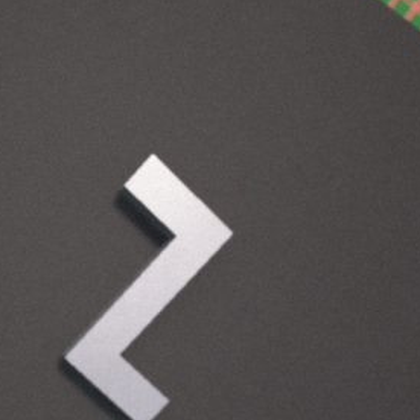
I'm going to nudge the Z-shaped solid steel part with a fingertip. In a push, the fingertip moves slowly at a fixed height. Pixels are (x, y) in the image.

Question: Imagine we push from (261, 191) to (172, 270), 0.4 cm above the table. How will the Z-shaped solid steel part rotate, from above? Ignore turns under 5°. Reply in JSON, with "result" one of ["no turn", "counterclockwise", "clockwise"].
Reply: {"result": "no turn"}
